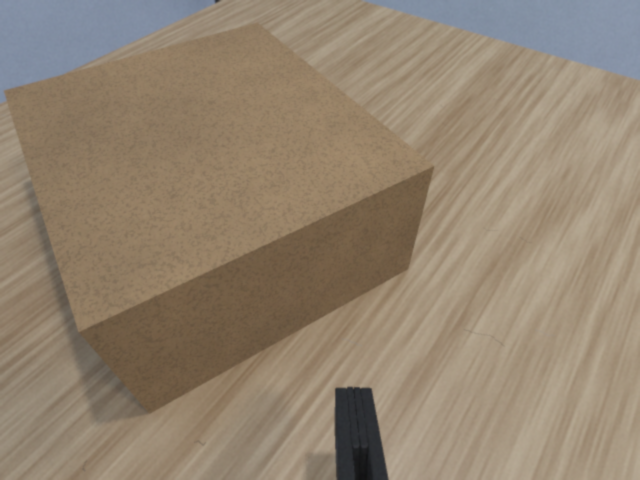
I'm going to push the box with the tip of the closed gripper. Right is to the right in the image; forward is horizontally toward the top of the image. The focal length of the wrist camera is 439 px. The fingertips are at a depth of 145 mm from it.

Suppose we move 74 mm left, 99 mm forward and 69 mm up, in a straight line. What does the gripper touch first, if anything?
Nothing

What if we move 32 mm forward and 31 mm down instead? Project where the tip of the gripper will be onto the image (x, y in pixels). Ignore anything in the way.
[345, 359]

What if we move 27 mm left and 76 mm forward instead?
[284, 233]

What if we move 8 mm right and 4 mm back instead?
[377, 421]

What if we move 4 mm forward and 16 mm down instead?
[349, 411]
